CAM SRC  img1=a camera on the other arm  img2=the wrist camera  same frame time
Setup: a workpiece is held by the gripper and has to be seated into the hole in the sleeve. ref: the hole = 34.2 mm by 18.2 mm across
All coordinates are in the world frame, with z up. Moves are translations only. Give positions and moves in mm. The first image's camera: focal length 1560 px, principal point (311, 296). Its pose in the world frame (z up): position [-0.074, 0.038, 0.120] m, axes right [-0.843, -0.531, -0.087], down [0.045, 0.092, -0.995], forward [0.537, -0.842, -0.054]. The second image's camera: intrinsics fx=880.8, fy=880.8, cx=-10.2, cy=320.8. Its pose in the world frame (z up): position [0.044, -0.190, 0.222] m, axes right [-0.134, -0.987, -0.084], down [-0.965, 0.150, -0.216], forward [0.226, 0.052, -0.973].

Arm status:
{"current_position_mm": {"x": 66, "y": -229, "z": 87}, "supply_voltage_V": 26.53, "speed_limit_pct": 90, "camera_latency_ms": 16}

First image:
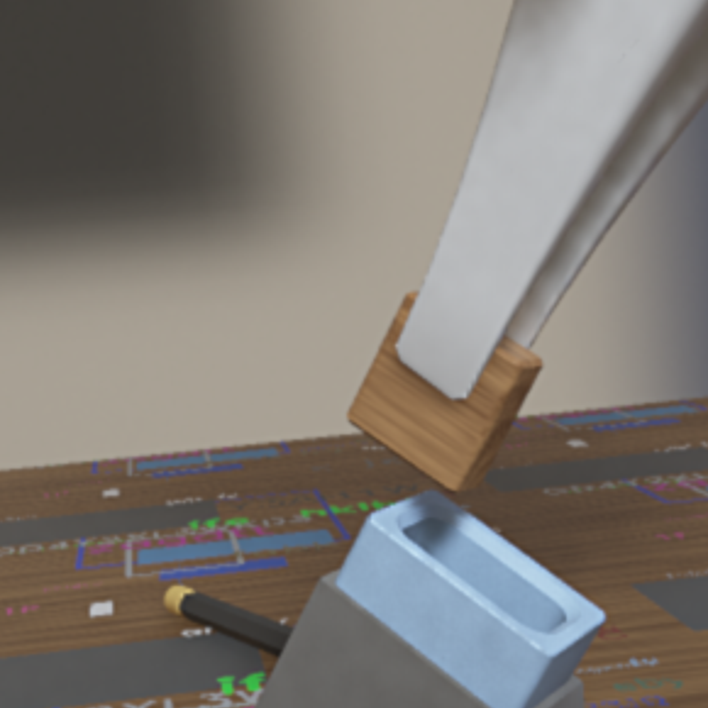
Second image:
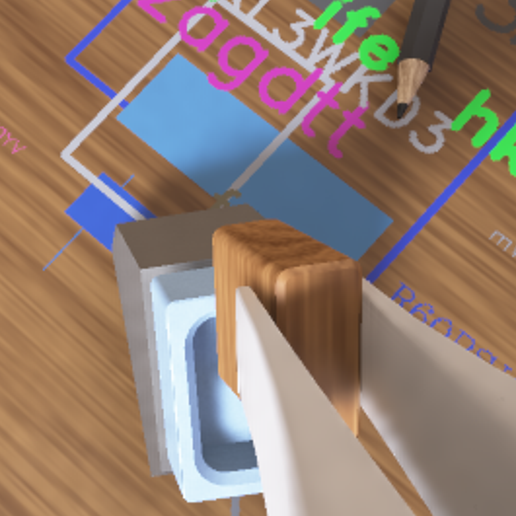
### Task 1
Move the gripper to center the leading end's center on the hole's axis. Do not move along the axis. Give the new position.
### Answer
{"x": 46, "y": -230, "z": 74}
